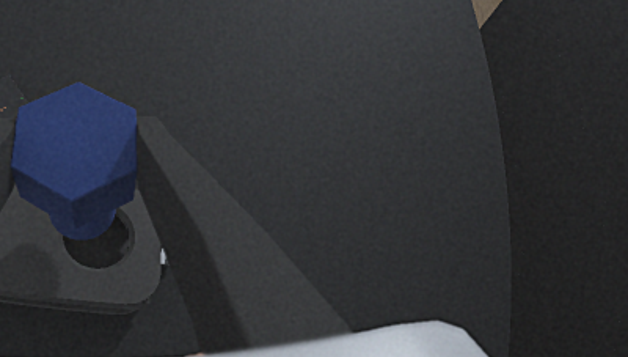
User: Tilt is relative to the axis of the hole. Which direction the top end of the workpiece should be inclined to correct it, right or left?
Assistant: It should be inclined to the right.

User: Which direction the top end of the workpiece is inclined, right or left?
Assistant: It is inclined to the left.

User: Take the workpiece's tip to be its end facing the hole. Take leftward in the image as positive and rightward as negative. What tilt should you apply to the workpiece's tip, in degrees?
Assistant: 7°

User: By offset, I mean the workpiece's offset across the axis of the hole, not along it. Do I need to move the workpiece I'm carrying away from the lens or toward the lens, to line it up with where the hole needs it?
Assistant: I need to move it toward the lens.

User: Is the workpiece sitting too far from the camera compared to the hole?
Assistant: Yes

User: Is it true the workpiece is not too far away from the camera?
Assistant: No

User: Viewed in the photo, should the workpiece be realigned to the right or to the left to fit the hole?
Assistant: Right
